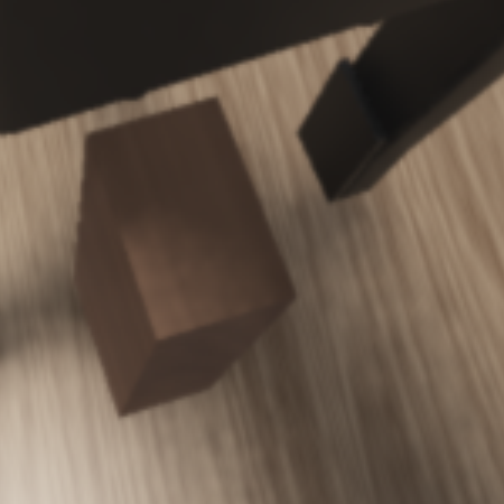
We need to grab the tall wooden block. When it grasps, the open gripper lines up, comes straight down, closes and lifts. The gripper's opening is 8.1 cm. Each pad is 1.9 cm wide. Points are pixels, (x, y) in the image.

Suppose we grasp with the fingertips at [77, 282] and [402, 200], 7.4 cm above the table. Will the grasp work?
Yes.
